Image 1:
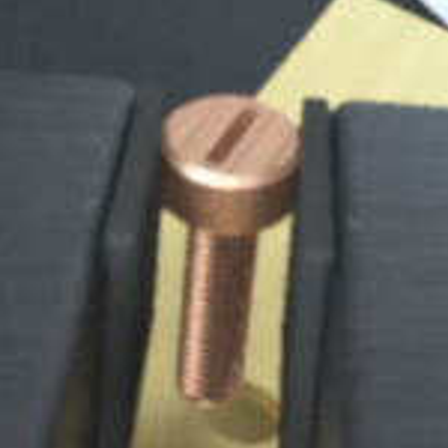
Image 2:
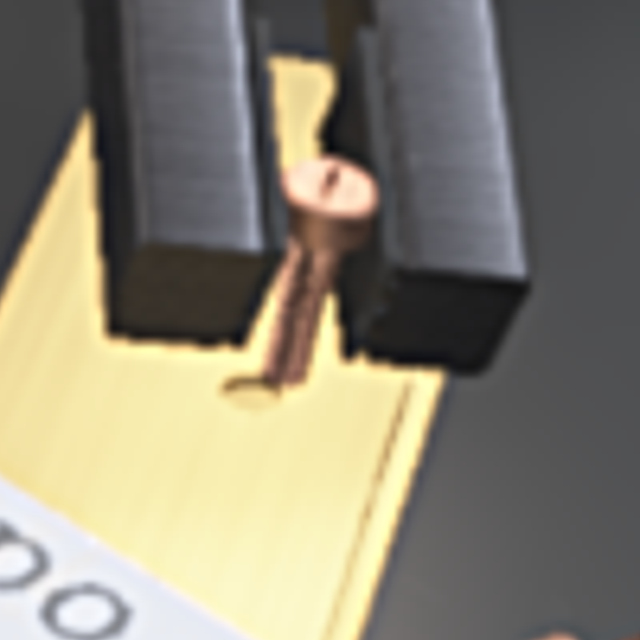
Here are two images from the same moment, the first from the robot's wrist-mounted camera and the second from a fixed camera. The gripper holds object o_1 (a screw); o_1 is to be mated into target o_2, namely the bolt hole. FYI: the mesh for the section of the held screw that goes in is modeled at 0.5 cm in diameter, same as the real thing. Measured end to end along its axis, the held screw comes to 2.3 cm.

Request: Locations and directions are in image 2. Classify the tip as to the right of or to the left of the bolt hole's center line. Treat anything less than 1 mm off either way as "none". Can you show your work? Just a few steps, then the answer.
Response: Tip at (284, 374), bolt hole at (251, 392)
Gap along the axis ≈ 2.1 mm
Pushed straight in, it lands at (283, 391)
Its miss has a component of 31.4 px to the right
Scale that way ≈ 10.14 px/mm
Offset = 31.4 / 10.14 = 3.1 mm
Final answer: right
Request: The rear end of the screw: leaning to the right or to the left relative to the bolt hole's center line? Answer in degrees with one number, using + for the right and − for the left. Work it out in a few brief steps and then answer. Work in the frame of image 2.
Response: Tip at (284, 374)
20 mm back along its center line: (322, 212)
If it were straight, that would be at (290, 211)
The difference has a component of 32.7 px to the right
At about 10.39 px/mm, that's 32.7 / 10.39 = 3.1 mm
Its rear end leans asin(3.1 / 20) = 9° that way, so its tip points to the left
Final answer: 9
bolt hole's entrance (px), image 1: (243, 412)
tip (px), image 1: (208, 383)
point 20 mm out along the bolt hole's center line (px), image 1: (313, 215)
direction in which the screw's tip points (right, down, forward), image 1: [-0.14, 0.79, 0.60]
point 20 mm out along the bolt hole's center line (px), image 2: (257, 229)
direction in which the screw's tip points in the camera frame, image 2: [-0.10, 0.87, 0.49]
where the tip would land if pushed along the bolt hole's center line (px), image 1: (201, 403)
